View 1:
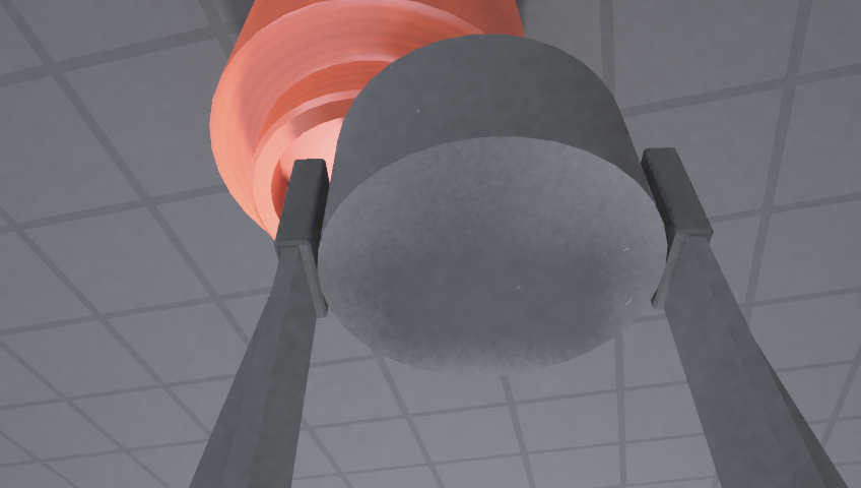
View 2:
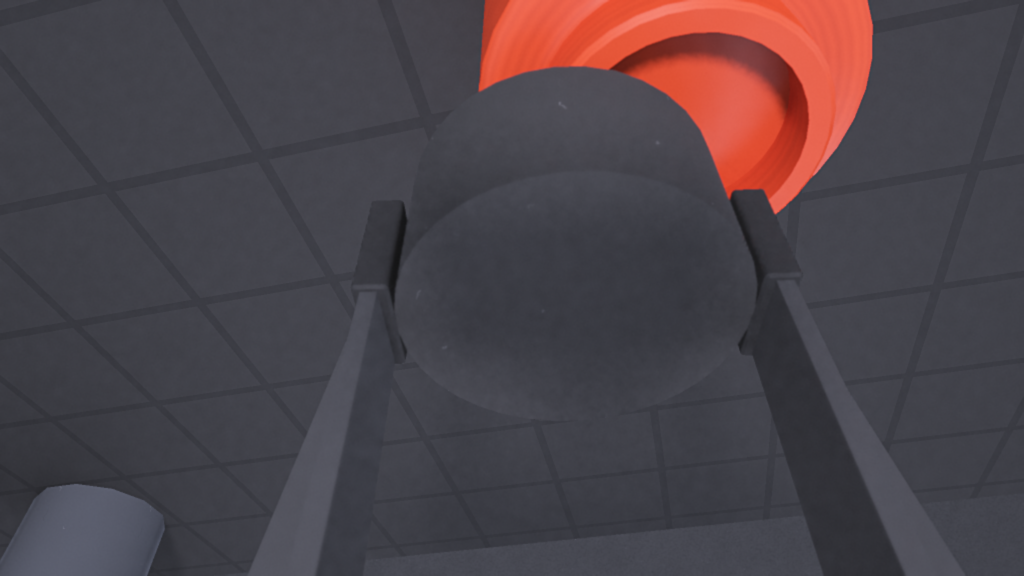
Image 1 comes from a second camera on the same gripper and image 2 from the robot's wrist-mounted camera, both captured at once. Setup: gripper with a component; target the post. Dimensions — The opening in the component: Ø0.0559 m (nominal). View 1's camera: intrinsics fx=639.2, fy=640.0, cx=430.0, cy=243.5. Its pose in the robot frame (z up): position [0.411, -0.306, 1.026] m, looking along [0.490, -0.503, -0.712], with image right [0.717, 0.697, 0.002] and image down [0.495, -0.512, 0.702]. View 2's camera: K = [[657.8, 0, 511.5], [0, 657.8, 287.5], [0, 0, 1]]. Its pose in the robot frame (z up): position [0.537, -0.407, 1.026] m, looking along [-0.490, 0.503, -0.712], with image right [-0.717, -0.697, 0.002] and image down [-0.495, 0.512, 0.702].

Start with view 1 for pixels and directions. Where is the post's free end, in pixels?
(375, 202)
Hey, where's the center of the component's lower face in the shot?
(479, 167)
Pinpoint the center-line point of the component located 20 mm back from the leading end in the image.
(486, 235)
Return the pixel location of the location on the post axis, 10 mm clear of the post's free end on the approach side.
(372, 234)
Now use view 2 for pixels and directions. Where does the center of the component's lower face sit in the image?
(562, 205)
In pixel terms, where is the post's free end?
(683, 149)
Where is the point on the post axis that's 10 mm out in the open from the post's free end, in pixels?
(694, 181)
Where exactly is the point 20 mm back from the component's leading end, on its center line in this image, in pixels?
(569, 275)
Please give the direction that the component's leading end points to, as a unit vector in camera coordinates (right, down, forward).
[0.00, -0.70, 0.71]
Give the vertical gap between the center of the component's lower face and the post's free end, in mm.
2.3
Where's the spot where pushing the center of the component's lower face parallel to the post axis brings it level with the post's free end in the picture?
(562, 198)
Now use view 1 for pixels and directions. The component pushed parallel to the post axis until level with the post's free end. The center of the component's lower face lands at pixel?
(479, 161)
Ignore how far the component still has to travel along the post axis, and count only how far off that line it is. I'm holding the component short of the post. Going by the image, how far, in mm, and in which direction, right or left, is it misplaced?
22.1 mm, right
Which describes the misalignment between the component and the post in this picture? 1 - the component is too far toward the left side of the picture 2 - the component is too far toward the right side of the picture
2
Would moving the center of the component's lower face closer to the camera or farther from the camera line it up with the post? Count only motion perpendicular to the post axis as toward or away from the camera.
Farther
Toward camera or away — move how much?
11.5 mm away from the camera.
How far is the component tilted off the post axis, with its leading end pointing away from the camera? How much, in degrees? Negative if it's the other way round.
0
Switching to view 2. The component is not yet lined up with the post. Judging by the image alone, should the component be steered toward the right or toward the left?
Toward the right
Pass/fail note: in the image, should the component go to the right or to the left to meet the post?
To the right
